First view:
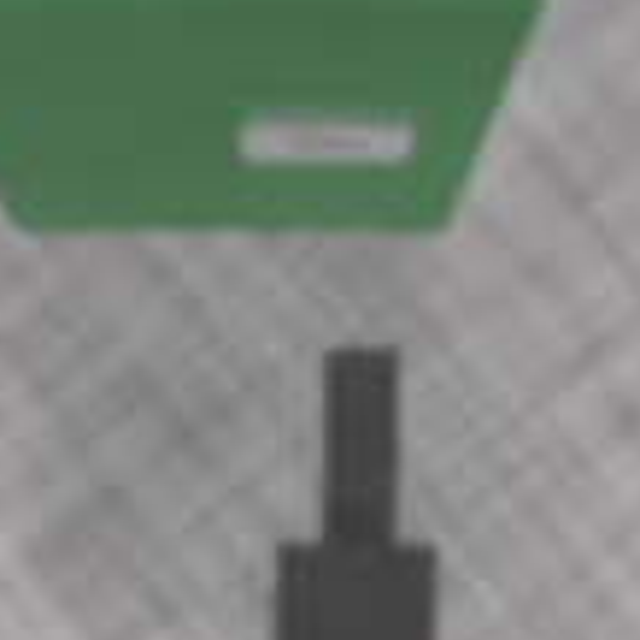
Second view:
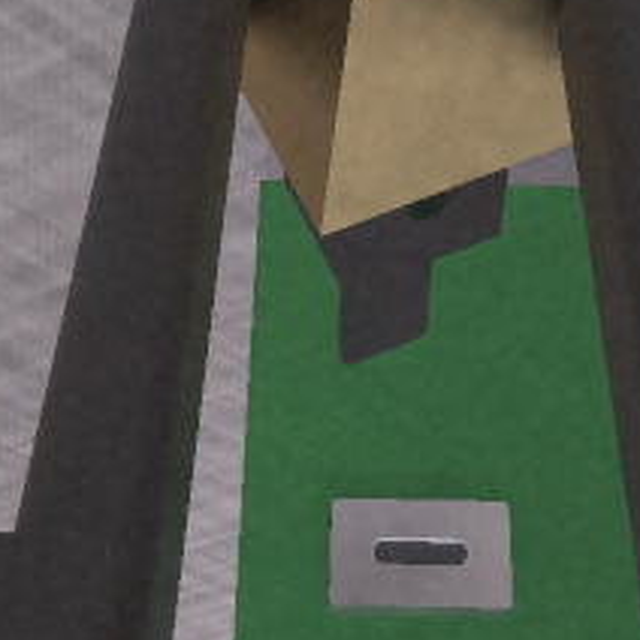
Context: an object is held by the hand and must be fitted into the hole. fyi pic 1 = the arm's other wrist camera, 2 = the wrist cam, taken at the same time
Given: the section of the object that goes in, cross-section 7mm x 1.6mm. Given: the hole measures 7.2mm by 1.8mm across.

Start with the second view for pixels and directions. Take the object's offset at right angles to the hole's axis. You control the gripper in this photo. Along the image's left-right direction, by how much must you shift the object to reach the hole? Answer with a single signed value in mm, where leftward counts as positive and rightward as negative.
-4 mm
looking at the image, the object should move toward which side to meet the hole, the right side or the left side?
the right side
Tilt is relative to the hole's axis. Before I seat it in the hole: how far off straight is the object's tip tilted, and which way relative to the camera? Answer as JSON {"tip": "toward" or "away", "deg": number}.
{"tip": "toward", "deg": 3}
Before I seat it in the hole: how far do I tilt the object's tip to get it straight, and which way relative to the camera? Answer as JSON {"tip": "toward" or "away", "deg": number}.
{"tip": "away", "deg": 3}
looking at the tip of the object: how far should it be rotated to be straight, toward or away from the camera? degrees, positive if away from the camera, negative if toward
+3°
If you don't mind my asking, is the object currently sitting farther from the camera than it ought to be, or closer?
farther
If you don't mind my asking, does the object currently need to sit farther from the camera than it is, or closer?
closer
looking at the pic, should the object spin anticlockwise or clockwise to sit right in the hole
clockwise
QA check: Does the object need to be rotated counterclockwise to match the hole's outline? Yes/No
No
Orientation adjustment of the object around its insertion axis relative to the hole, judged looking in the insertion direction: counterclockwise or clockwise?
clockwise
